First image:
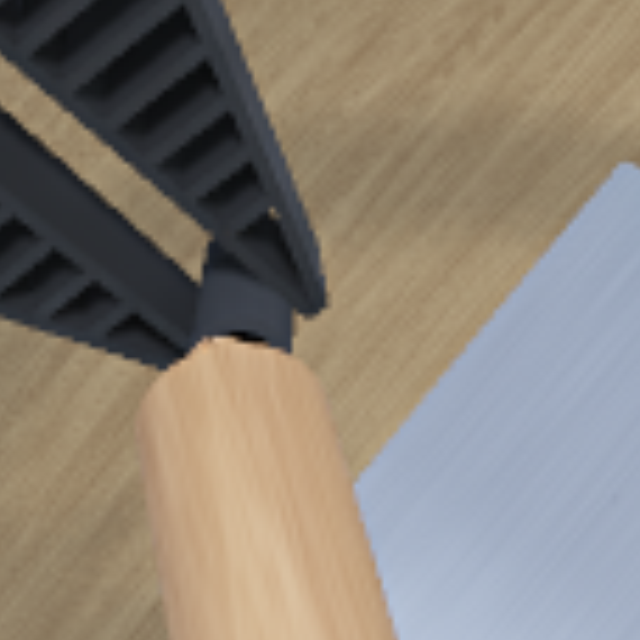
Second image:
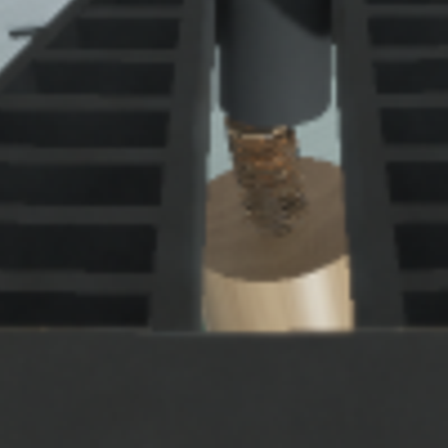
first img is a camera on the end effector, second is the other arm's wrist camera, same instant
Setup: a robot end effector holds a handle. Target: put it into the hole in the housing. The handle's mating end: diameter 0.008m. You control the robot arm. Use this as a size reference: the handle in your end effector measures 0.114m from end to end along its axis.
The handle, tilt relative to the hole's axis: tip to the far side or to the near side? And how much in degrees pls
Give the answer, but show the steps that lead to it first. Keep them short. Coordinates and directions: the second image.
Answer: Tip at [257, 115]
30 mm back along its center line: [292, 304]
If it were straight, that would be at [261, 325]
The difference has a component of 17.2 px to the far side
At about 4.84 px/mm, that's 17.2 / 4.84 = 3.6 mm
Its back end leans asin(3.6 / 30) = 7° that way, so its tip points to the near side
So: near side, 7 degrees
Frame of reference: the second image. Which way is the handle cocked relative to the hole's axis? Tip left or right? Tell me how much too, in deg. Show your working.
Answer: Tip at [257, 115]
30 mm back along its center line: [292, 304]
If it were straight, that would be at [261, 325]
The difference has a component of 31.7 px right
At about 8.03 px/mm, that's 31.7 / 8.03 = 3.9 mm
Its back end leans asin(3.9 / 30) = 7° that way, so its tip points left
So: left, 7 degrees
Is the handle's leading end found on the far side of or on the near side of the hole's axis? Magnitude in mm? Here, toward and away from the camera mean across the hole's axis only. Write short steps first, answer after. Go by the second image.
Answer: The second image: tip at [257, 115], hole at [274, 100]
The first image: tip at [218, 362], hole at [240, 361]
Let g be the gap along the axis, d the offset away from the second image's camera, and s the offset to the right in the second image
s ≈ -1.9 mm
In the second image it looks 1.6 mm out along the axis: 0.88 g - 0.47 d = 1.6
In the first image it looks 0.4 mm out along the axis: 0.52 g + 0.6 d - 0.61 s = 0.4
Solving: g = 0.8 mm, d = -1.9 mm
So: near side, 1.9 mm
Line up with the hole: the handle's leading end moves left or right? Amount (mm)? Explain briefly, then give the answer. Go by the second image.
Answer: Tip at [257, 115], hole at [274, 100]
Gap along the axis ≈ 0.8 mm
Pushed straight in, it lands at [257, 109]
Its miss has a component of 16.9 px left
Scale that way ≈ 8.89 px/mm
Offset = 16.9 / 8.89 = 1.9 mm
So: right, 1.9 mm
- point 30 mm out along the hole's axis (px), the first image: [227, 503]
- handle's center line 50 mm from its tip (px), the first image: [278, 624]
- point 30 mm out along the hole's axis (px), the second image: [276, 310]
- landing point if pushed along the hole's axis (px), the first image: [218, 358]
